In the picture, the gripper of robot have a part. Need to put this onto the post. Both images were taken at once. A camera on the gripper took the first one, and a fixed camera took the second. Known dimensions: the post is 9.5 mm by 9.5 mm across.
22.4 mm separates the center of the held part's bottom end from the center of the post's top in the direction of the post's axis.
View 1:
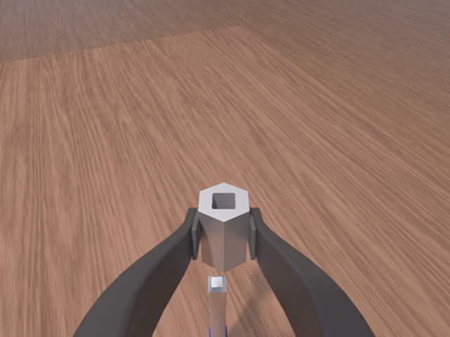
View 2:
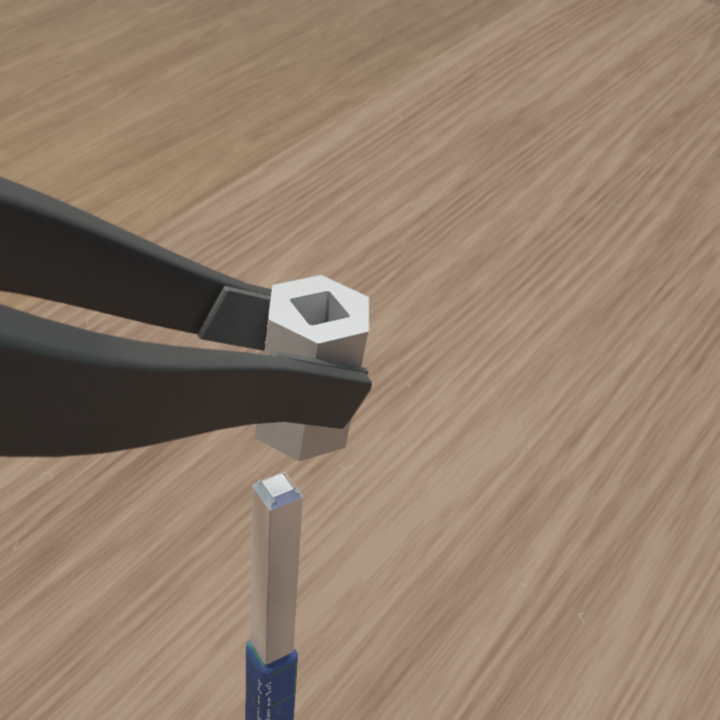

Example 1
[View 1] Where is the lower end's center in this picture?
[224, 252]
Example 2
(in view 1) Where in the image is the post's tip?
[217, 282]
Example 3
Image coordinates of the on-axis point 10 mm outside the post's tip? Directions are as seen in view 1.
[216, 272]
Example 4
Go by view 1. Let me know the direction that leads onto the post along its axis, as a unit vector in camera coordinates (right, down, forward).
[0.00, 0.73, 0.69]
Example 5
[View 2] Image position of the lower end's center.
[301, 425]
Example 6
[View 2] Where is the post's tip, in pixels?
[277, 485]
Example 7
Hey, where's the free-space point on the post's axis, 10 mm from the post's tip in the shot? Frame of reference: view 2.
[278, 457]
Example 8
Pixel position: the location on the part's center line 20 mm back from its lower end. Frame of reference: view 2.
[311, 358]
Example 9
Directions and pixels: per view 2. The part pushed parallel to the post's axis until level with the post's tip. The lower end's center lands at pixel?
[297, 490]
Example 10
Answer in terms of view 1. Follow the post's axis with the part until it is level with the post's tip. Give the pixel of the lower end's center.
[223, 275]
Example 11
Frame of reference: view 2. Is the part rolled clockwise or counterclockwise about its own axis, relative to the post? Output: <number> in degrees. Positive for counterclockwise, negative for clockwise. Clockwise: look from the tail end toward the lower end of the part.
-2
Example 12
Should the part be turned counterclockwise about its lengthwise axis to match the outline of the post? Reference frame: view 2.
Yes
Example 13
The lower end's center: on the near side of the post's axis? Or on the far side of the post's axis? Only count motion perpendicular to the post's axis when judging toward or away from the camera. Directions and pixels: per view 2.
Near side
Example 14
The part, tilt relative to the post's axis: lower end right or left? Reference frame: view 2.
Left
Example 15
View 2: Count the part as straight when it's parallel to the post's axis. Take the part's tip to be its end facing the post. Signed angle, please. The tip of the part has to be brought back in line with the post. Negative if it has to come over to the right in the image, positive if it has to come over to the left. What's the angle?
-4°
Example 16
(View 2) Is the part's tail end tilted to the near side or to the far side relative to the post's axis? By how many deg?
3° to the far side
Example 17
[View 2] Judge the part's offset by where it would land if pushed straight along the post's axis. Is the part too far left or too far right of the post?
right
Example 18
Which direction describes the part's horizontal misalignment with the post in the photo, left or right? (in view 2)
Right
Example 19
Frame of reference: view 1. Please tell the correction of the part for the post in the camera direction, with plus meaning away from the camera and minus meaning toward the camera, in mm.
-4 mm
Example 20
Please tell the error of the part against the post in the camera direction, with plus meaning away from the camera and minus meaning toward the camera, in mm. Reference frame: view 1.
+4 mm
